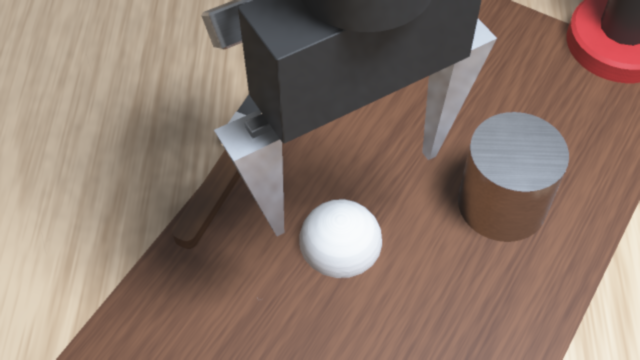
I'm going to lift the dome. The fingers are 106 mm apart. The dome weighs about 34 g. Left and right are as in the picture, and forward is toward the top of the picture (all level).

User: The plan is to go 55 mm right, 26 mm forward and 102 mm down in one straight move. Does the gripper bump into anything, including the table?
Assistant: Yes.
